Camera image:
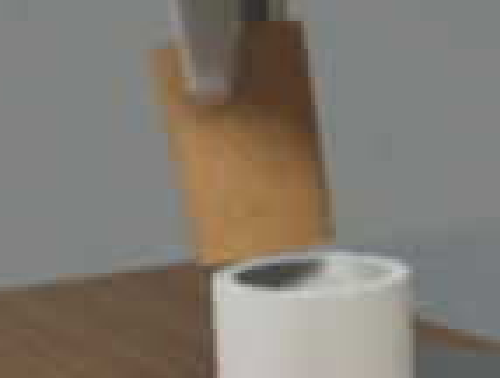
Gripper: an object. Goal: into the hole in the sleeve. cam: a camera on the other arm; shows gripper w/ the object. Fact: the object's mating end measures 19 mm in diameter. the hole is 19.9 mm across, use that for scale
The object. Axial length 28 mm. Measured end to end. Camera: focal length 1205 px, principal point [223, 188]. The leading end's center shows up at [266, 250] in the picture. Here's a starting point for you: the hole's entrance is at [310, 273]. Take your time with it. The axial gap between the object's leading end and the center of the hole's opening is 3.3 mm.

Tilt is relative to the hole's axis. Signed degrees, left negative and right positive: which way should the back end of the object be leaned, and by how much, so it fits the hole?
+8°

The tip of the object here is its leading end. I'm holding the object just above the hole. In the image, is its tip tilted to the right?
Yes

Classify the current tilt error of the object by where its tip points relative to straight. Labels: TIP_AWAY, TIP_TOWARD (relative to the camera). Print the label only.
TIP_TOWARD

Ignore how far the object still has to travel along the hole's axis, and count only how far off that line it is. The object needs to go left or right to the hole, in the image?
Right
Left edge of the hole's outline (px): [232, 277]
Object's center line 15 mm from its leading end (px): [243, 135]
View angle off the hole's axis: 78 deg
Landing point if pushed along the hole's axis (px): [267, 275]
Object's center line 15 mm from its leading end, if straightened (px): [259, 133]
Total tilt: 11 deg
